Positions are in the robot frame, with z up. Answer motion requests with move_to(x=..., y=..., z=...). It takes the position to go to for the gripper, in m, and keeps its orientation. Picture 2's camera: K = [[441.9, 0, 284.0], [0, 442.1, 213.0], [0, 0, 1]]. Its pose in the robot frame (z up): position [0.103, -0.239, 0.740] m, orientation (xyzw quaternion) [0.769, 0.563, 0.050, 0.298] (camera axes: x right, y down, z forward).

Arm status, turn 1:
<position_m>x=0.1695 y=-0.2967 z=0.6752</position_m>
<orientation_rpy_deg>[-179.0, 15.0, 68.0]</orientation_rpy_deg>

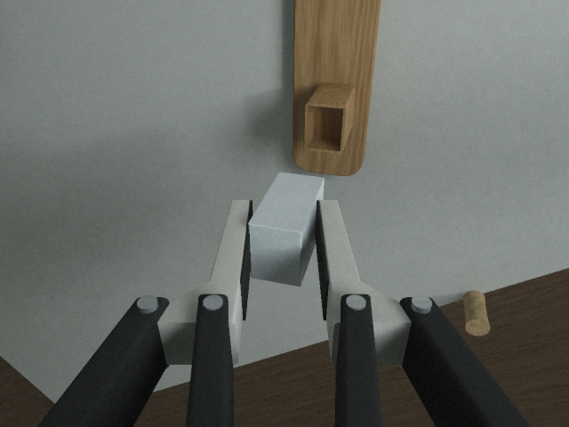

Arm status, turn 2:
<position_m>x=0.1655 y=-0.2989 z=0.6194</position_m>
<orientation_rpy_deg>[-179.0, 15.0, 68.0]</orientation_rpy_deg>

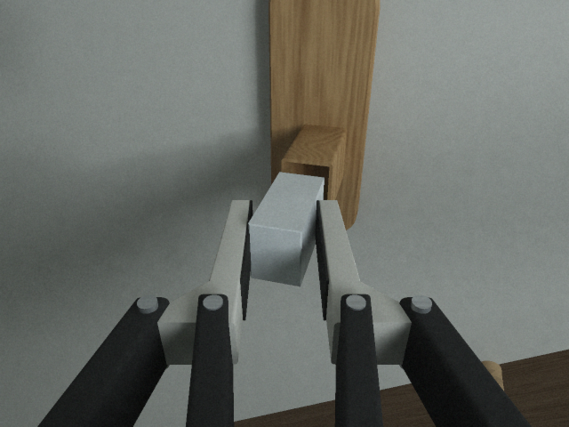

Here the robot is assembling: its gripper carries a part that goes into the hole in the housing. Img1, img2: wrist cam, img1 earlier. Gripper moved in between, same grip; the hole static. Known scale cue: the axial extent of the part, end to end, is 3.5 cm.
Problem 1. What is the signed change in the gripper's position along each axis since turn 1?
x=-0.0040 y=-0.0022 z=-0.0558
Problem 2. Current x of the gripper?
0.1655
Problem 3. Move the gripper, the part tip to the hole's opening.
move_to(x=0.1654, y=-0.2988, z=0.6118)
